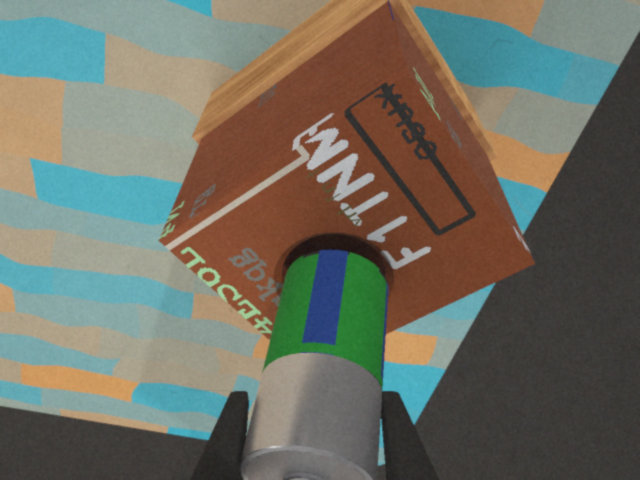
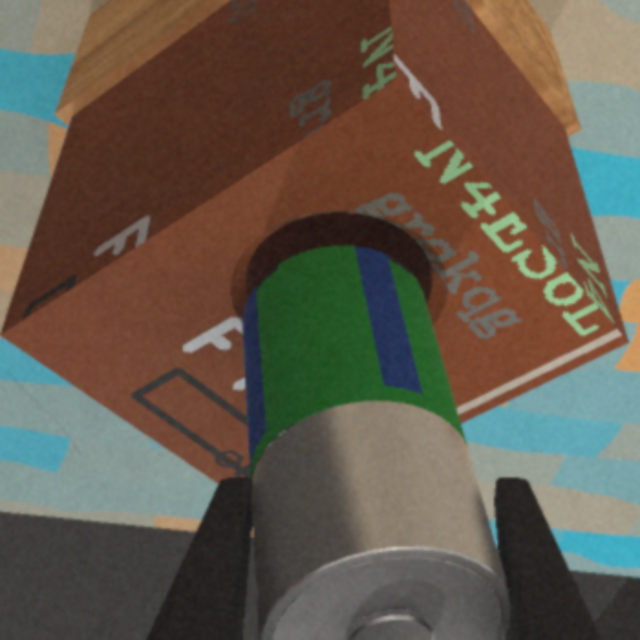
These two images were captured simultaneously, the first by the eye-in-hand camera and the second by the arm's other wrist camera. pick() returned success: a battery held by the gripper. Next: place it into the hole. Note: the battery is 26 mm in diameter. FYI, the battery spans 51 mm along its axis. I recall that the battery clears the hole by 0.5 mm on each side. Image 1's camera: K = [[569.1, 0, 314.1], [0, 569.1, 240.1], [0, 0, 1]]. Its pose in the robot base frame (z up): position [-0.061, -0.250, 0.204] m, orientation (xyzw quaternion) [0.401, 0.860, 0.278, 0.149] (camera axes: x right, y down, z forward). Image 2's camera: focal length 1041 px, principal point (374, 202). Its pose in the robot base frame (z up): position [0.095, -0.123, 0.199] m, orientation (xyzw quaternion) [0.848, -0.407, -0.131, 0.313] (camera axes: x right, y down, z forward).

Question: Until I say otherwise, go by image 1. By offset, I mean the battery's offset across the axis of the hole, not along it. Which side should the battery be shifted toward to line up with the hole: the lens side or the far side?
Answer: the far side

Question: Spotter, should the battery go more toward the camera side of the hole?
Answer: No

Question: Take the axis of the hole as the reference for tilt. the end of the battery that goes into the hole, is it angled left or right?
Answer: right

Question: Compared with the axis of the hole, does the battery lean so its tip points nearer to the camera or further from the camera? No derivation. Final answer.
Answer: Nearer
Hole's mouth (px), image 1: (333, 280)
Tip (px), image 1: (336, 286)
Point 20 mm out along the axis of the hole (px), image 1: (333, 337)
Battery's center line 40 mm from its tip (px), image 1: (314, 433)
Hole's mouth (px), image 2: (339, 293)
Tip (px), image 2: (334, 319)
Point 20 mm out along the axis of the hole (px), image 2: (340, 403)
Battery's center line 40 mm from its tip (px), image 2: (374, 553)
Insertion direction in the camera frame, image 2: [-0.03, -0.64, 0.77]
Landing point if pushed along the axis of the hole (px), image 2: (334, 300)
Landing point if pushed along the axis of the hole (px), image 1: (336, 276)
